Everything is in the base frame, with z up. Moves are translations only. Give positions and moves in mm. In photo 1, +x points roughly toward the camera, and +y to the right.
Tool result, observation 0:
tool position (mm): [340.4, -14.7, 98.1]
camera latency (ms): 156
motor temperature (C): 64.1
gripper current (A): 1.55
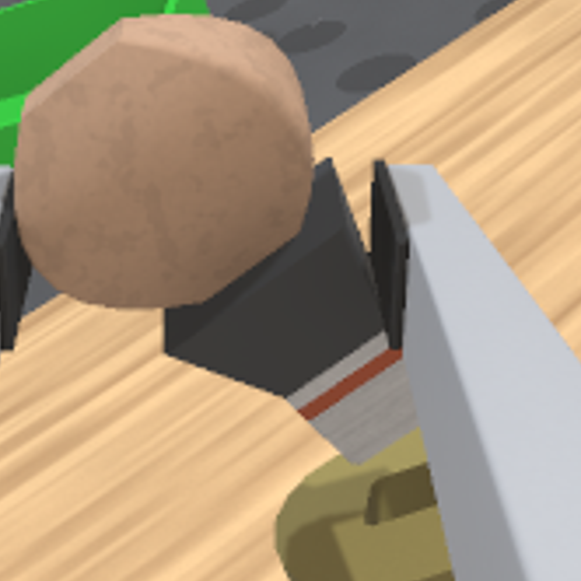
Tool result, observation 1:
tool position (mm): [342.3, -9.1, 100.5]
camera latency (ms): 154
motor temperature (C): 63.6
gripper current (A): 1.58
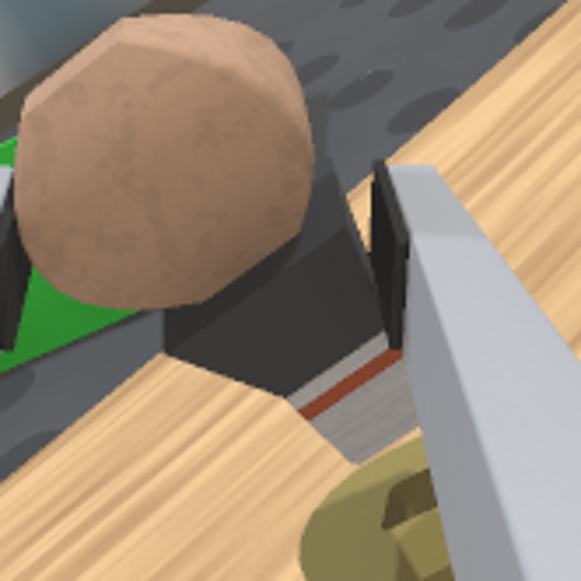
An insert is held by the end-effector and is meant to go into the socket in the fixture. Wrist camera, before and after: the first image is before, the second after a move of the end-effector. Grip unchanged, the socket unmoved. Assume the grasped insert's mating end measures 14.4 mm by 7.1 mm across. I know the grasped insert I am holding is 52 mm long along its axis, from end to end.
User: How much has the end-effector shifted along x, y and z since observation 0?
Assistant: [1.9, 5.6, 2.4]
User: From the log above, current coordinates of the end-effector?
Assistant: [342.3, -9.1, 100.5]
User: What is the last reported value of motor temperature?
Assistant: 63.6 C
